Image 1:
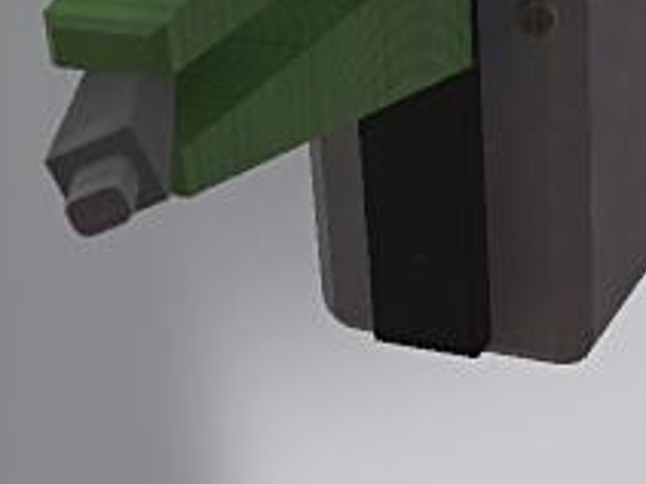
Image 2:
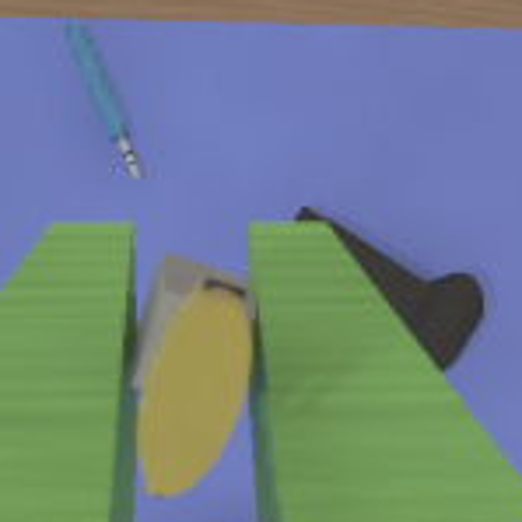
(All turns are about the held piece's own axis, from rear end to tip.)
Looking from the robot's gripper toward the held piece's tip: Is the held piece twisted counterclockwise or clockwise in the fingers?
Clockwise

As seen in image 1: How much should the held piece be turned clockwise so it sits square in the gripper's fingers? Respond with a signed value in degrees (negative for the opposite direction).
19

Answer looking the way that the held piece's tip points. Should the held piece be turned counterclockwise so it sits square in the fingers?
Yes

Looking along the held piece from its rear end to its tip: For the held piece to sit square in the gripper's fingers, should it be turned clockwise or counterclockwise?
Counterclockwise
